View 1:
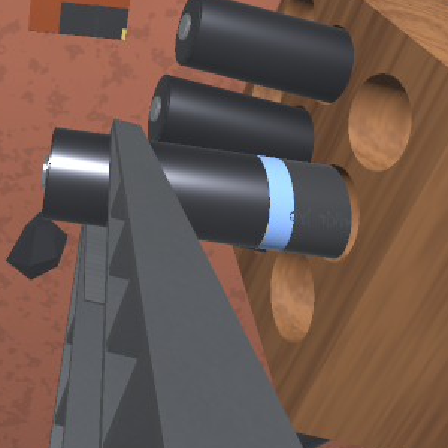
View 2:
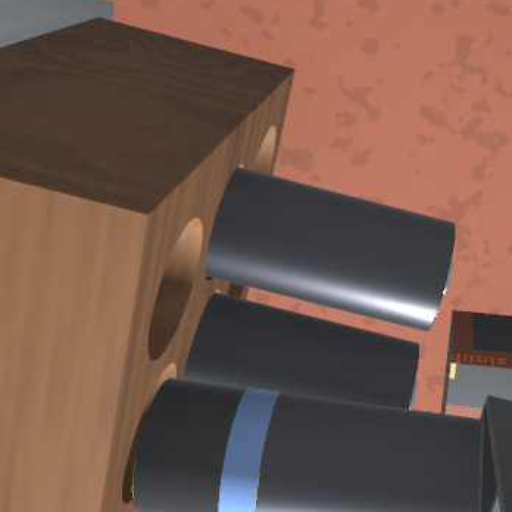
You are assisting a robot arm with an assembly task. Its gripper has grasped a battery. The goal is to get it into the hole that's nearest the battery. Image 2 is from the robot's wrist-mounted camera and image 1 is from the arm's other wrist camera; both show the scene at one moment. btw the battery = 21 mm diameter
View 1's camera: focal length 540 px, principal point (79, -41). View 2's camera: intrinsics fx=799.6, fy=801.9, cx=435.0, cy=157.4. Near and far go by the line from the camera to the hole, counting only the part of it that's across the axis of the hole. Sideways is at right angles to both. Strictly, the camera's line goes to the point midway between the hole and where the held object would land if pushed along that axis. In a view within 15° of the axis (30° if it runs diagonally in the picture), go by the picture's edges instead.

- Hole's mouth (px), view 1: (331, 211)
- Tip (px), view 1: (330, 210)
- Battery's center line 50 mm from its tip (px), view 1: (128, 182)
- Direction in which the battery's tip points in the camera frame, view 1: [0.99, 0.14, 0.01]
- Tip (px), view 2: (155, 443)
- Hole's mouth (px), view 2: (150, 431)
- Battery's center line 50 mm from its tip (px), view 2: (456, 482)
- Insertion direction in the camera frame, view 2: [-0.97, -0.25, -0.05]
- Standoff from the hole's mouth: 0.0013 m
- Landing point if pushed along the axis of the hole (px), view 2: (147, 441)
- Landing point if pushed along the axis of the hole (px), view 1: (335, 211)

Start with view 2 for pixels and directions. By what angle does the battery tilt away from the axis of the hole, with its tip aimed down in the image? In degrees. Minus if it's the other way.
6

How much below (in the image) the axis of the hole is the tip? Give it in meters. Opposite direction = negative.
0.0016

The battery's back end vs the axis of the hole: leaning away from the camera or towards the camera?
Towards

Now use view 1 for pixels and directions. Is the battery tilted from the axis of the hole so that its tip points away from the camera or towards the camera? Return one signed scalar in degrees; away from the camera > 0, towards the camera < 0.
-4
